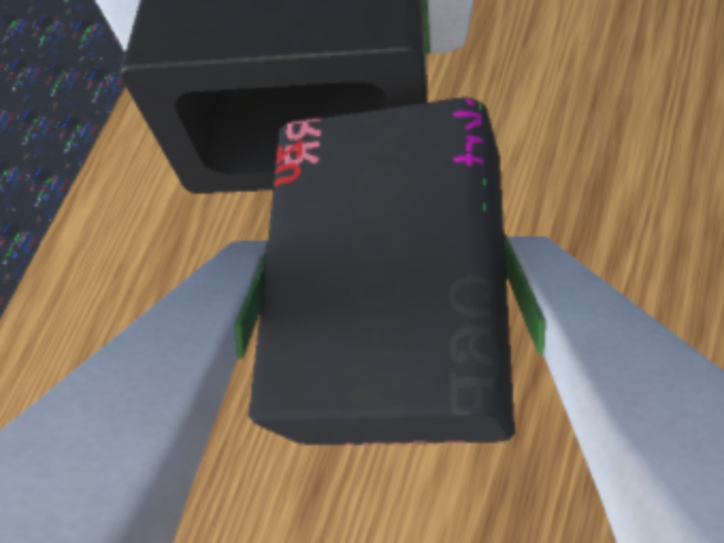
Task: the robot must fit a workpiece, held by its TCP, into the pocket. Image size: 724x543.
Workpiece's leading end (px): (392,142)
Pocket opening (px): (288,131)
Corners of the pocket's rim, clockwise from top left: (166,93), (384,79), (396,165), (208,175)
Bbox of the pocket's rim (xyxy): [166, 79, 396, 175]
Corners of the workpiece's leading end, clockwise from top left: (279,123), (478,94), (496,160), (321,181)
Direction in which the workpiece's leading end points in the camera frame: [0.03, -0.89, 0.46]
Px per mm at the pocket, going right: 5.4
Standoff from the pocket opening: 5 mm
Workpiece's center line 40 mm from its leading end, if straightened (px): (392,358)
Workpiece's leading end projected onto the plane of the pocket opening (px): (392,119)
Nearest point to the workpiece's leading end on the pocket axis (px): (286,154)
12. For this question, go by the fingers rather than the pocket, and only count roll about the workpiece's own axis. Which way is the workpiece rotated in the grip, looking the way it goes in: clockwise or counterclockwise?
counterclockwise
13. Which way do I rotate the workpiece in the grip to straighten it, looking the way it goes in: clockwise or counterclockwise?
clockwise
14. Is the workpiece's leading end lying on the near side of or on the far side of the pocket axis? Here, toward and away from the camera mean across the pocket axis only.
Near side
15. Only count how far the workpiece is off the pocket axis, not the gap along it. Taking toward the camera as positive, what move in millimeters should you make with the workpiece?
-5 mm
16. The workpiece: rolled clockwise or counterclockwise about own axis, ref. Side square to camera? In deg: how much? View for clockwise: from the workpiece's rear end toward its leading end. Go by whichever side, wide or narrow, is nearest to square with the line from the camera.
Counterclockwise, 16°
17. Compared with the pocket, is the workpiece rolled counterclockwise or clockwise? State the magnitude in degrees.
Counterclockwise, 10°
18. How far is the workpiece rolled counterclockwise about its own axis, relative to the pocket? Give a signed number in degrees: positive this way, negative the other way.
10
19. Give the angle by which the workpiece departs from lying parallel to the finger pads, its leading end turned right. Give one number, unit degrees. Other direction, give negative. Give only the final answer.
2
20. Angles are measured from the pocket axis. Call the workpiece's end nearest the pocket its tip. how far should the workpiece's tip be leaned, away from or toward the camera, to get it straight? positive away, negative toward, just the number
+6°
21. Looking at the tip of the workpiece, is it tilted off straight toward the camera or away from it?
Toward
